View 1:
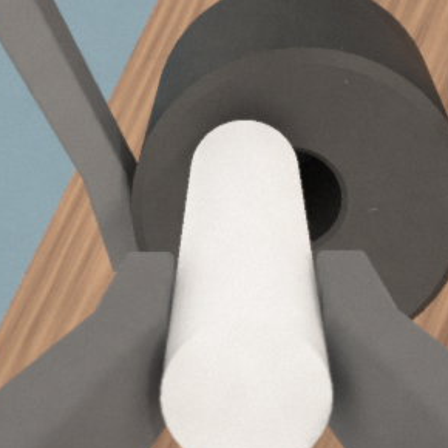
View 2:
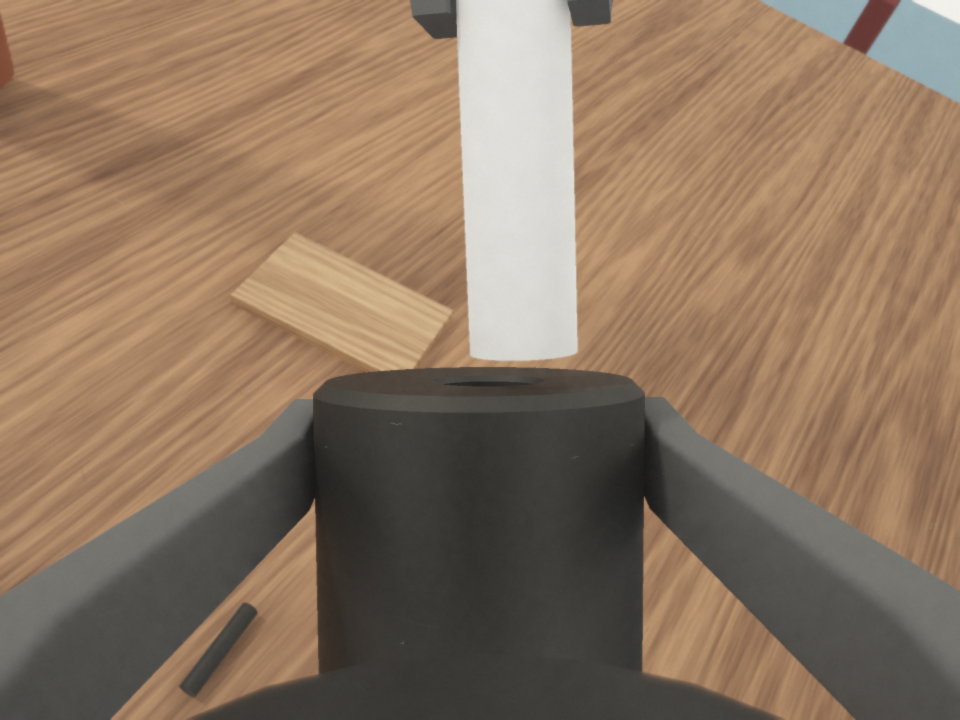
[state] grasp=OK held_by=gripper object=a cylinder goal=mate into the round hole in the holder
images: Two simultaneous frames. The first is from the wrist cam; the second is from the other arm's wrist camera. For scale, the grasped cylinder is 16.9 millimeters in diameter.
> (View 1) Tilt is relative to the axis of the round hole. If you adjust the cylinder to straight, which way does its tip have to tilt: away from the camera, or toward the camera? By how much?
Toward the camera, 5 degrees
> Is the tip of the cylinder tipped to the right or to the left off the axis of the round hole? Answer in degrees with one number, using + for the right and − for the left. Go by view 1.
-1
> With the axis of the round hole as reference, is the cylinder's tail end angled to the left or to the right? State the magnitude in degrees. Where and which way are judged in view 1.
1 degree right
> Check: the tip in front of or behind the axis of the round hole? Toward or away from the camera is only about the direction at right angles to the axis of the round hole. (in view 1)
in front
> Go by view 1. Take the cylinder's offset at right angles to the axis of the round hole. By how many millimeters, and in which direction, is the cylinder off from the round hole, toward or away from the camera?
7.3 mm toward the camera
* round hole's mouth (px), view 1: (289, 201)
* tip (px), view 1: (244, 172)
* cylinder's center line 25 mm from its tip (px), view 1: (245, 225)
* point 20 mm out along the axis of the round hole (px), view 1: (291, 255)
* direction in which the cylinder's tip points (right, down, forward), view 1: [0.01, -0.30, 0.95]
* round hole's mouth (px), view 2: (487, 380)
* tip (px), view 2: (523, 352)
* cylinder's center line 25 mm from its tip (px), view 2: (518, 190)
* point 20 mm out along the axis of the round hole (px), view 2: (486, 261)
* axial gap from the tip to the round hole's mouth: 5.2 mm
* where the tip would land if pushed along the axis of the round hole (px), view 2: (523, 385)
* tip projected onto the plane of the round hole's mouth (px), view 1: (245, 160)
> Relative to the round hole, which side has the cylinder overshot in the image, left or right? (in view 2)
Right
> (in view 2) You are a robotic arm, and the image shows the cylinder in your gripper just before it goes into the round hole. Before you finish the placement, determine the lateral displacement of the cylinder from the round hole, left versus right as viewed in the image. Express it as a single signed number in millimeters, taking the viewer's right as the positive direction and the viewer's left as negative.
+5.9 mm
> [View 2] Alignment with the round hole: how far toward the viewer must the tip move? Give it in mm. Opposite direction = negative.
-8.3
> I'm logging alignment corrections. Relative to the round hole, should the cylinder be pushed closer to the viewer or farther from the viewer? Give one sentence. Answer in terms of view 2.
It should be pushed farther from the viewer.
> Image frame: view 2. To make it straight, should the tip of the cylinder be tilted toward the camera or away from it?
The tip should be tilted 4° toward the camera.
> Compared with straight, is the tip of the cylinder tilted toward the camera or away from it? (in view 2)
The tip is tilted 4° away from the camera.
